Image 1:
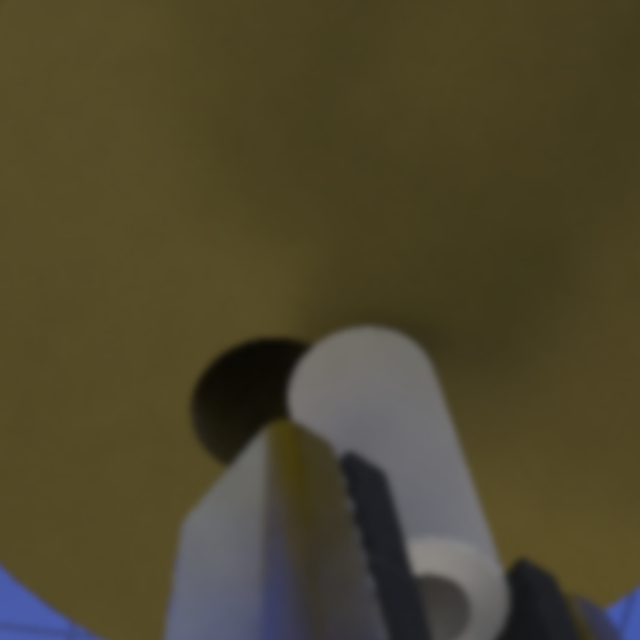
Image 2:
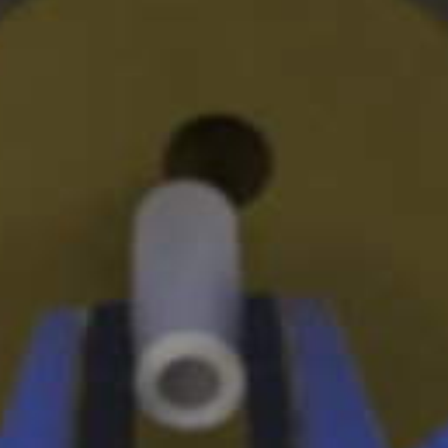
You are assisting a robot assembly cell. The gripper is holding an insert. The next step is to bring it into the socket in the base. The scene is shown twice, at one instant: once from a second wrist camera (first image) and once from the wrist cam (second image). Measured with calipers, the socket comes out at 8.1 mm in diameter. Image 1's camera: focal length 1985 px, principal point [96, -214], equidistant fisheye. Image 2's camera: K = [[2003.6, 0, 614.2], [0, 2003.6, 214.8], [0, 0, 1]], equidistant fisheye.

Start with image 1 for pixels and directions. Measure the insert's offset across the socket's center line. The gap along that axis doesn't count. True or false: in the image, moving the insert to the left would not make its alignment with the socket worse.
True
